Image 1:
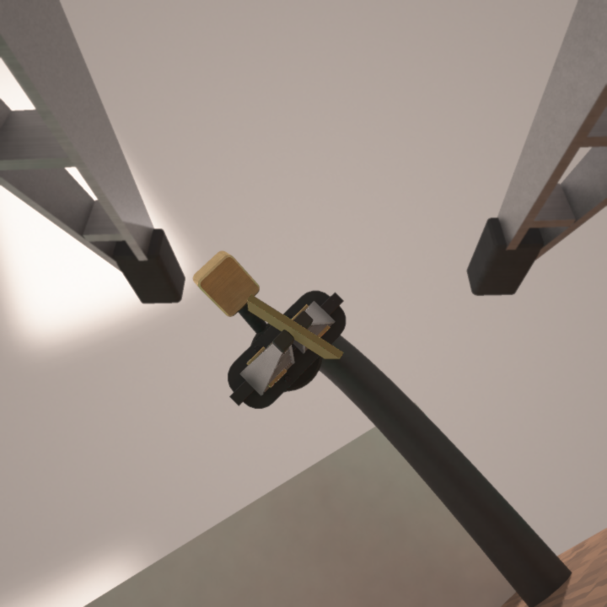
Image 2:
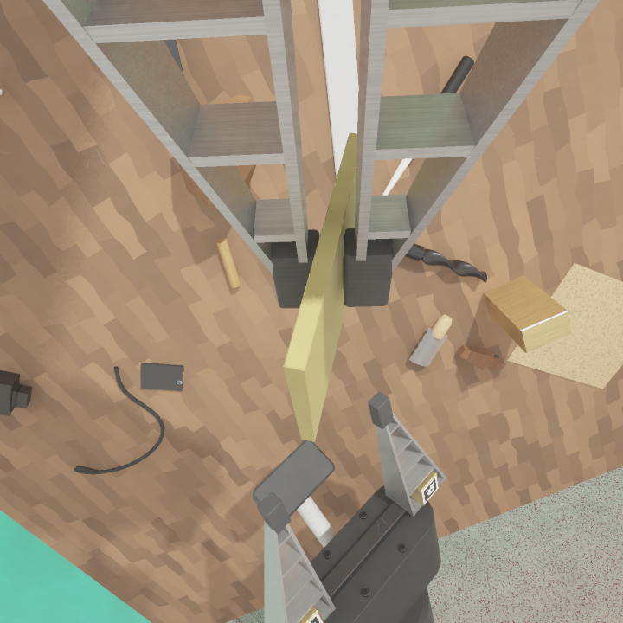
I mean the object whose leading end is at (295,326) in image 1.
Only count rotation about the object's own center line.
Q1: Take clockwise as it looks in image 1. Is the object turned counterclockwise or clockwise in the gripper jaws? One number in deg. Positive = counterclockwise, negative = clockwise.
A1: +13
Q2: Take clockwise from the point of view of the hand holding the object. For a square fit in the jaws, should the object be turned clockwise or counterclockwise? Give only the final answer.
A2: counterclockwise
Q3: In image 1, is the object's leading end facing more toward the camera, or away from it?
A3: toward
